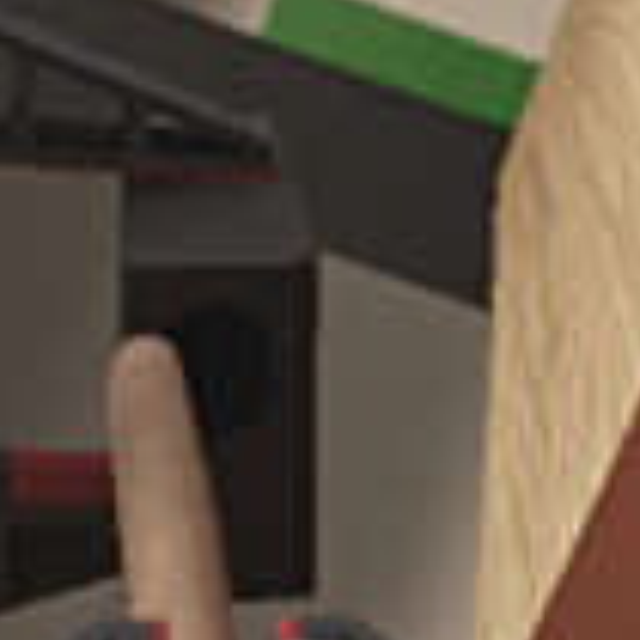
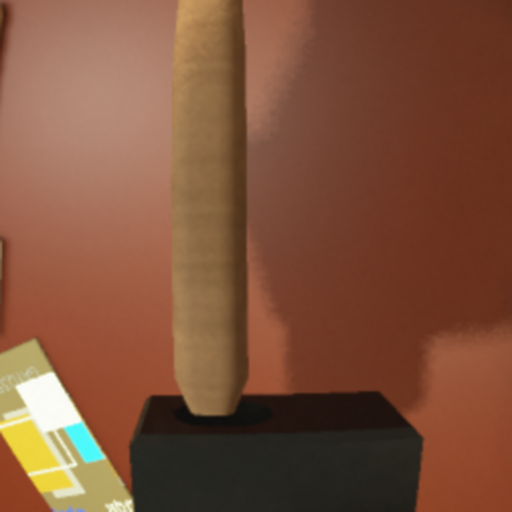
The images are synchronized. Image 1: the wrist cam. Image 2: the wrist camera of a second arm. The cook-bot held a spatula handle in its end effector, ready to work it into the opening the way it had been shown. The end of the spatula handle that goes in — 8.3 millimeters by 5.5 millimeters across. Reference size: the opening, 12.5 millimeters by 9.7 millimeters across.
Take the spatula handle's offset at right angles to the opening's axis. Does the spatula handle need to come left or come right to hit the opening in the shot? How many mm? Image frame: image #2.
Right, 1.3 mm

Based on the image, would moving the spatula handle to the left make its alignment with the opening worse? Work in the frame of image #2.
Yes

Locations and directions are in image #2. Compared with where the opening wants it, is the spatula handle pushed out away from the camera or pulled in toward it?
Pulled in

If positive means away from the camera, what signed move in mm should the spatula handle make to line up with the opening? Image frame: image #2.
+6.5 mm

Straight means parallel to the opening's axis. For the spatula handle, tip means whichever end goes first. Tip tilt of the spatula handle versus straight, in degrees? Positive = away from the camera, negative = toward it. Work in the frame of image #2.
-3°

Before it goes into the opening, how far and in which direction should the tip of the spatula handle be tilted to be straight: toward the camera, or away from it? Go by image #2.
3° away from the camera
